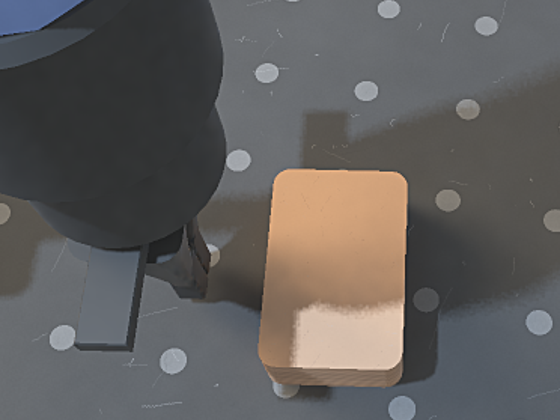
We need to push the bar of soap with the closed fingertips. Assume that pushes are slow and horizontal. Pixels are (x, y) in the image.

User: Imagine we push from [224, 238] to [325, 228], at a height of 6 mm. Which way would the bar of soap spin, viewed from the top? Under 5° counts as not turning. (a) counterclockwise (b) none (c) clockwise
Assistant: c
